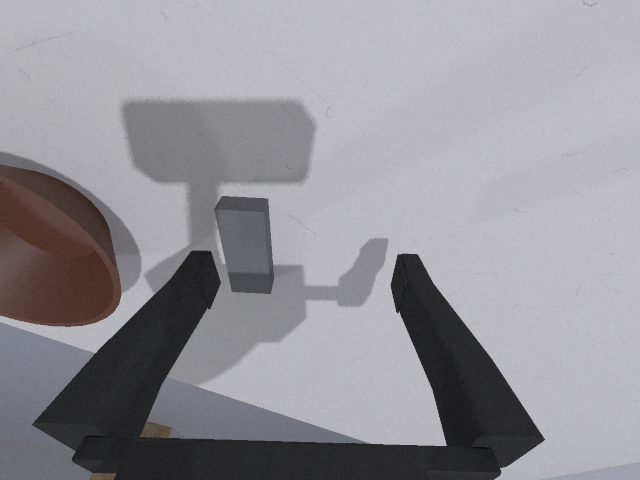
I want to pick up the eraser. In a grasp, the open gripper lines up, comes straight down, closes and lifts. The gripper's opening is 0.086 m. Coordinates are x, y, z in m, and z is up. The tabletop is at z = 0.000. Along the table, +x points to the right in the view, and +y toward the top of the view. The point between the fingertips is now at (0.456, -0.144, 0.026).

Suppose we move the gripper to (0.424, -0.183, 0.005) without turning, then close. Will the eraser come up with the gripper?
Yes

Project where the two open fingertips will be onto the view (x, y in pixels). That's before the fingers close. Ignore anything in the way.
(191, 287) and (327, 290)

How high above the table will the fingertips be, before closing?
0.005 m

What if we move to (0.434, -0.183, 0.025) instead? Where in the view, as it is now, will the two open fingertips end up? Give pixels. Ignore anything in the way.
(194, 315) and (343, 318)
